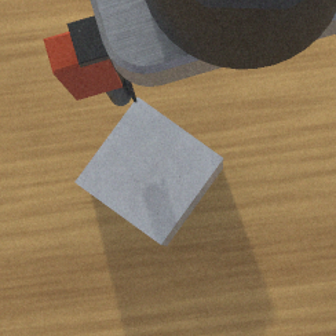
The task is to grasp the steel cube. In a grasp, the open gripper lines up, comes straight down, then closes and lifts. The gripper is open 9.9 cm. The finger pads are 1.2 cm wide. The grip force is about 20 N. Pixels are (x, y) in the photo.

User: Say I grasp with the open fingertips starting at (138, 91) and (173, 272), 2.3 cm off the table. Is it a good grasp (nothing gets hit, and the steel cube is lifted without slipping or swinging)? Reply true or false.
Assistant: true
